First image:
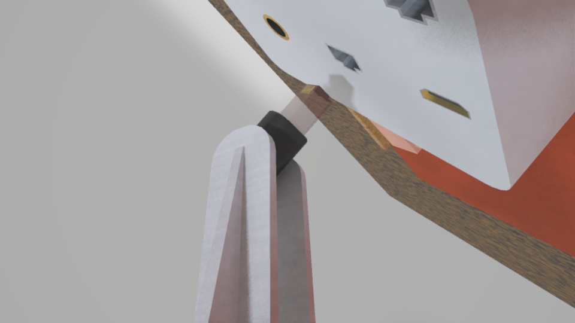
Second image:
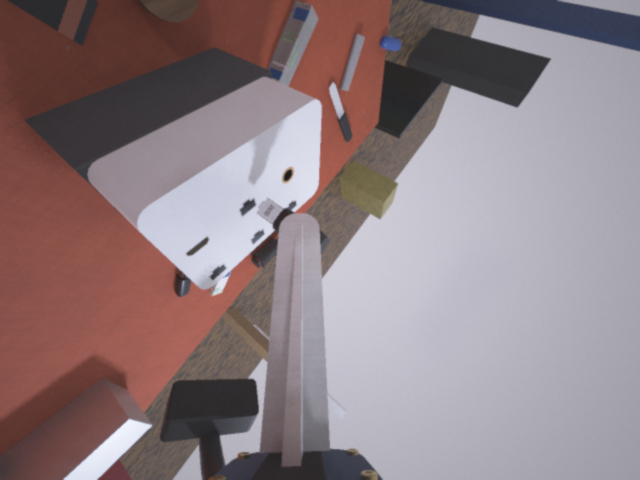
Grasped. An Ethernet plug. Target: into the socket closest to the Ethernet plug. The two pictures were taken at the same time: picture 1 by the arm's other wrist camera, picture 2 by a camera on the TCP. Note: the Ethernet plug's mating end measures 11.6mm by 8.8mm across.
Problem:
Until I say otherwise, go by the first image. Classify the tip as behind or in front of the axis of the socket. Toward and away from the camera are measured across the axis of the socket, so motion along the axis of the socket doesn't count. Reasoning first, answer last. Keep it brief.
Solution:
The first image: tip at [319, 91], socket at [343, 57]
The second image: tip at [264, 206], socket at [248, 207]
Let g be the gap along the axis, d the offset away from the first image's camera, and s the offset to the right in the first image
s ≈ 1.1 mm
In the first image it looks 13.2 mm out along the axis: 0.95 g + 0.31 d = 13.2
In the second image it looks -6.0 mm across the axis (down is positive): -0.93 d + 0.36 s = -6.0
Solving: g = 11.7 mm, d = 6.9 mm
=> Behind

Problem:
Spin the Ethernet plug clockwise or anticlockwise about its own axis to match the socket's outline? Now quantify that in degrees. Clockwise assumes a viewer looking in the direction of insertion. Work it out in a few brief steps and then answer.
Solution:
Across its tip, its midline runs from [310, 81] to [327, 100]
Matched to the socket, that would run from [313, 83] to [324, 98]
So it's rolled about 26° anticlockwise
=> 26° clockwise
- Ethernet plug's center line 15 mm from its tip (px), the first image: [289, 124]
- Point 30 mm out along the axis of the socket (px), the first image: [281, 128]
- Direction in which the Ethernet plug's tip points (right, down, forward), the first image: [0.66, -0.75, 0.05]
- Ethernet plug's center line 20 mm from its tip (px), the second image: [288, 223]
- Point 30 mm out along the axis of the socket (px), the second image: [282, 231]
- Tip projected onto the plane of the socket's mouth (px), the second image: [251, 197]
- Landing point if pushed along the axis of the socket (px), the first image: [342, 64]

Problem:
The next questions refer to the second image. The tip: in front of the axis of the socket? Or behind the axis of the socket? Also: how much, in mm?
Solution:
3.4 mm in front

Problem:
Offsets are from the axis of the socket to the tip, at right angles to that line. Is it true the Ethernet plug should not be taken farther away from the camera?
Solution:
No
